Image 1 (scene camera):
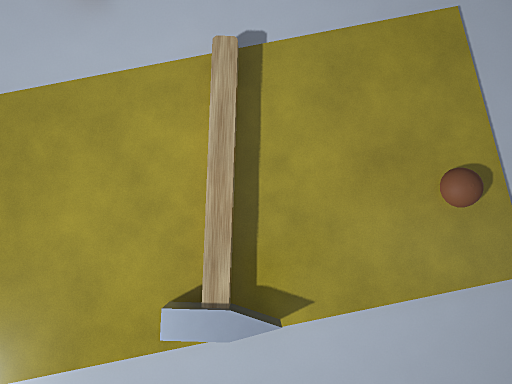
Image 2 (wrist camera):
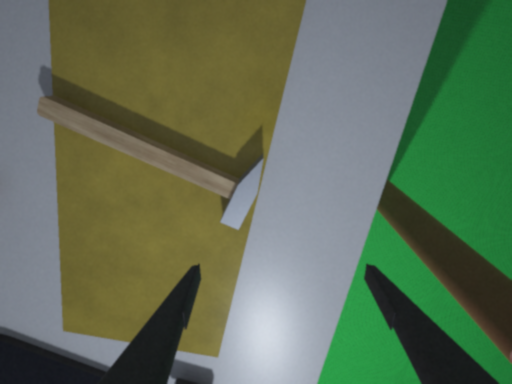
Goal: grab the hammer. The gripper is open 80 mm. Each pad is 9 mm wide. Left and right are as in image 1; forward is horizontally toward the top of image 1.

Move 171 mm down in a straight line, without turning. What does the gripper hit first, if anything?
Nothing
